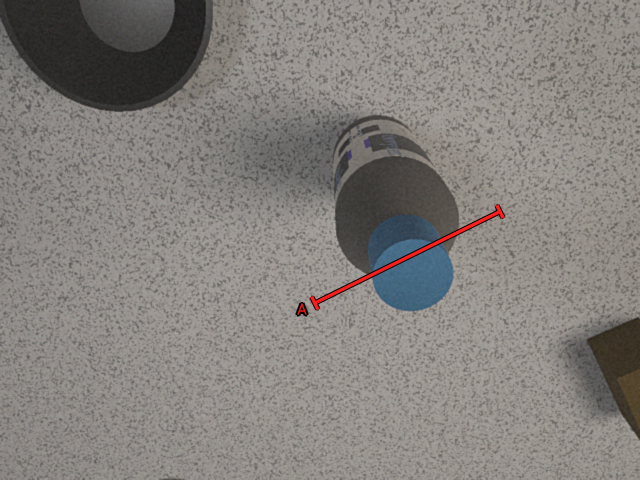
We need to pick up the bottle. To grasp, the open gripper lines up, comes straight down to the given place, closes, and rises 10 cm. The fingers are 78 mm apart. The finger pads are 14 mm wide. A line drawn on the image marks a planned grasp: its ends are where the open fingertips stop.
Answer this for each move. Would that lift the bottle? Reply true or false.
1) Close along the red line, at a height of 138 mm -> true
